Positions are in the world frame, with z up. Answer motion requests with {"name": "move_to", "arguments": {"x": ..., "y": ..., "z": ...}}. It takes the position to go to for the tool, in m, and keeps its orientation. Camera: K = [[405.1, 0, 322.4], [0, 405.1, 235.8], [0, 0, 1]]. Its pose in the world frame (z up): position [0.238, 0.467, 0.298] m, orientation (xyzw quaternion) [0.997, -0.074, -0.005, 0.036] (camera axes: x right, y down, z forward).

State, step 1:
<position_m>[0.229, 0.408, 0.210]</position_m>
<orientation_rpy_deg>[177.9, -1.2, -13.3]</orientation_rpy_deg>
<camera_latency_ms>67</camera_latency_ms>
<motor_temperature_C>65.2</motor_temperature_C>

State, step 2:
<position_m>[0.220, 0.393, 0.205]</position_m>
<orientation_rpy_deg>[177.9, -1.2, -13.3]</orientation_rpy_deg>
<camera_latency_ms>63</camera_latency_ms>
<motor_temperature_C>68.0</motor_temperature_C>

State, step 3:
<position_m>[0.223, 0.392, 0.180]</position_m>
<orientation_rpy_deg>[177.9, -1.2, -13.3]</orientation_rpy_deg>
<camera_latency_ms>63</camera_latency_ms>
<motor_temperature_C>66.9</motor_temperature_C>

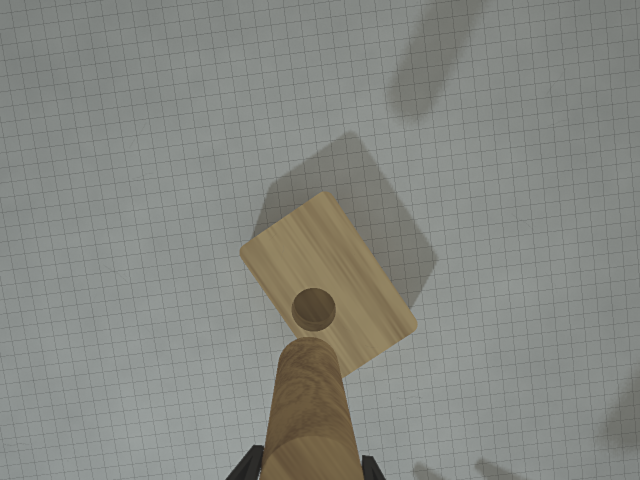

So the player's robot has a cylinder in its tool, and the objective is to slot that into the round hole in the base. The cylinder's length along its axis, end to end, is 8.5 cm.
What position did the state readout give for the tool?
[0.223, 0.392, 0.180]

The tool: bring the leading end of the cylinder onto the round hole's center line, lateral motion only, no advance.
{"name": "move_to", "arguments": {"x": 0.225, "y": 0.400, "z": 0.180}}

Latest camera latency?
63 ms

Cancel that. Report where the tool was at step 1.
[0.229, 0.408, 0.210]
